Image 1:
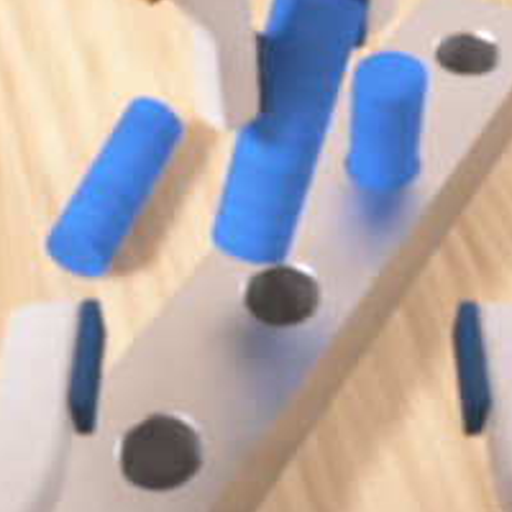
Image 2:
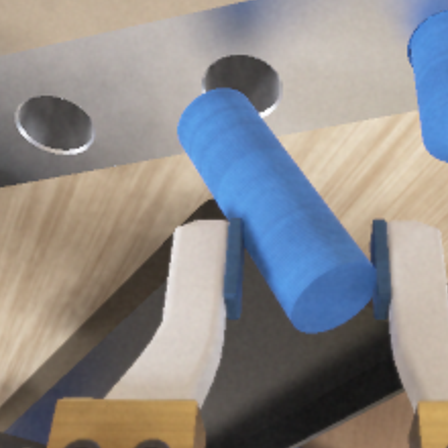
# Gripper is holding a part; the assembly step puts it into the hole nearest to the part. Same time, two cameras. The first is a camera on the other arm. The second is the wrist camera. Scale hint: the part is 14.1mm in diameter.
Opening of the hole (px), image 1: (281, 293)
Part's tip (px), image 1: (249, 243)
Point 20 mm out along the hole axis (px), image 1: (278, 220)
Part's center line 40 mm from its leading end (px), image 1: (314, 18)
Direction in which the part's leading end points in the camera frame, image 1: [-0.27, 0.78, 0.56]
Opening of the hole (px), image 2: (242, 88)
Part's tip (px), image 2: (215, 123)
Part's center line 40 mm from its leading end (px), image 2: (323, 281)
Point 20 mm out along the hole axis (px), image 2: (236, 164)
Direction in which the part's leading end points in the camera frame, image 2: [-0.46, -0.69, 0.56]
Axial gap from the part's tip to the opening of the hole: 14.0 mm
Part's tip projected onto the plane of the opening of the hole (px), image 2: (221, 71)
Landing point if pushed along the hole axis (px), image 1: (253, 292)
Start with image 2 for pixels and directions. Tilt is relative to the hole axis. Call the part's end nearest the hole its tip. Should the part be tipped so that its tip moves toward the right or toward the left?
Its tip should move toward the right.
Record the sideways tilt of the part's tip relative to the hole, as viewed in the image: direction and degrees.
Left, 27°
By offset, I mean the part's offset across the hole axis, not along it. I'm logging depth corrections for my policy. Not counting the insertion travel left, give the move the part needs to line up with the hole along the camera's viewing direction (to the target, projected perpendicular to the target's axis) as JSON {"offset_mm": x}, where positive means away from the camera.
{"offset_mm": 3.3}
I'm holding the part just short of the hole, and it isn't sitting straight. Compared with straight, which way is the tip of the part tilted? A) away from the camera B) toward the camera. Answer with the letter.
A
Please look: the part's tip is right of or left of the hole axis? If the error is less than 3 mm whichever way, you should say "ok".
Left
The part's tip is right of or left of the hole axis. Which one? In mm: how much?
Left, 4.2 mm
